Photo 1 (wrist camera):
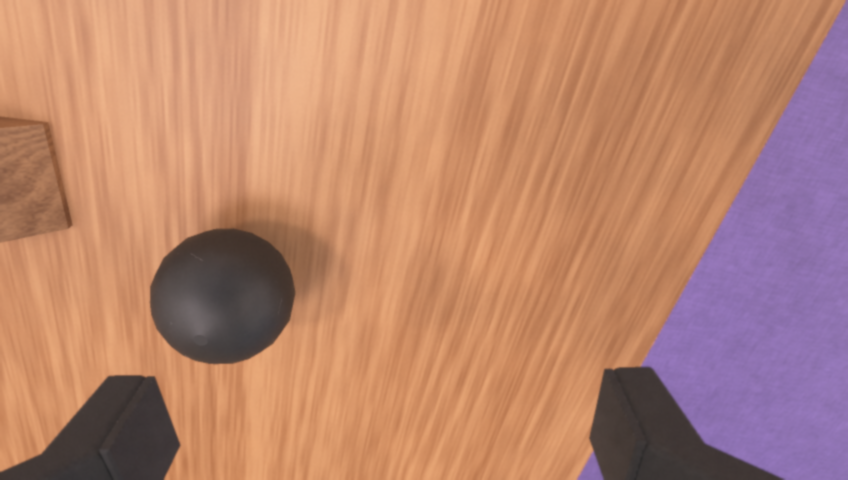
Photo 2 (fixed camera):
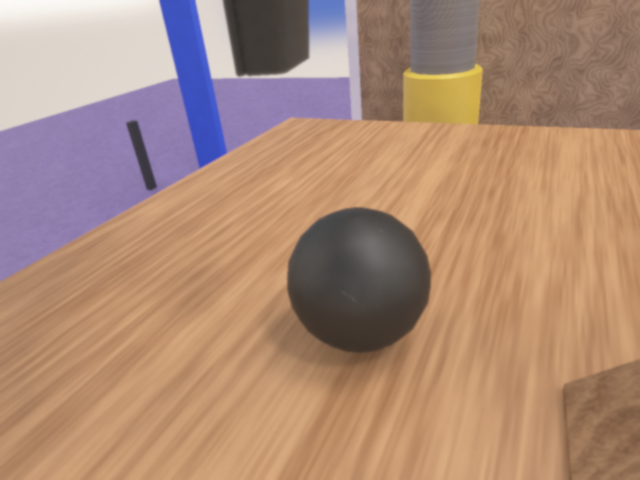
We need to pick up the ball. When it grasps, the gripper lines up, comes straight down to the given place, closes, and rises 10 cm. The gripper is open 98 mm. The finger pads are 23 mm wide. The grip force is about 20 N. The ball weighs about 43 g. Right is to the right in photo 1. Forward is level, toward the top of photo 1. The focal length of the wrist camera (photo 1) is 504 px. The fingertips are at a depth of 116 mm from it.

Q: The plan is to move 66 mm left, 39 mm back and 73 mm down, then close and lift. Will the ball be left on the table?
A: No

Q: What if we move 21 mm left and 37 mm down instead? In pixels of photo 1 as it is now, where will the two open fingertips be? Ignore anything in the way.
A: [152, 311] and [486, 306]

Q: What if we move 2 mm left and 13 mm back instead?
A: [173, 447] and [576, 440]
